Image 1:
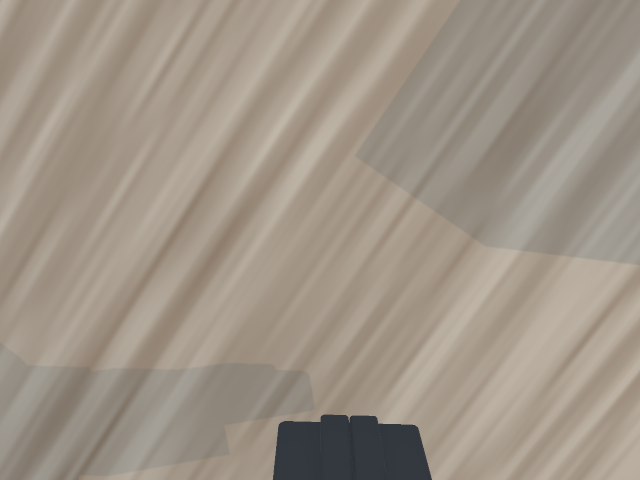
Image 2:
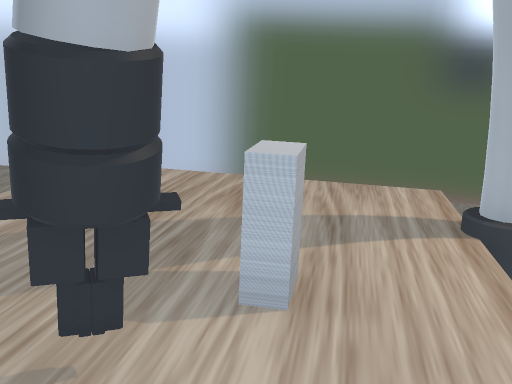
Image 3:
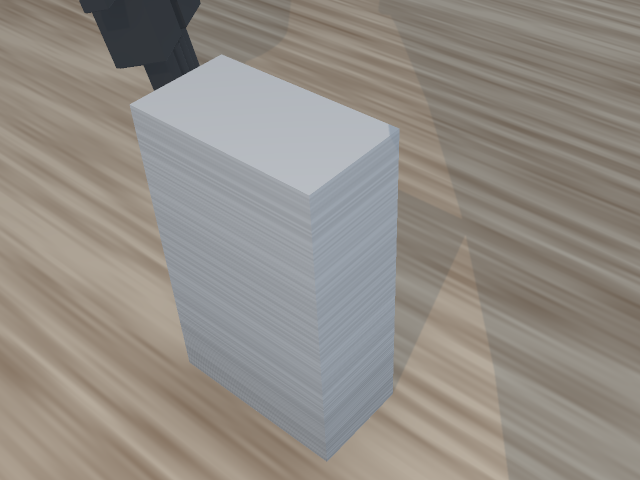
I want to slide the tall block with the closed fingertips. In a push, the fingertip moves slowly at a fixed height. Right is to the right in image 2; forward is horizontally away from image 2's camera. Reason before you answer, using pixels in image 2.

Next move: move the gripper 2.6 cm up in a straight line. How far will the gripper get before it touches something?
Path of the gripper's tip: (90, 327) to (89, 281)
Height above the table: 2.4 cm to 5.0 cm
Nothing is in the way.
Answer: All the way
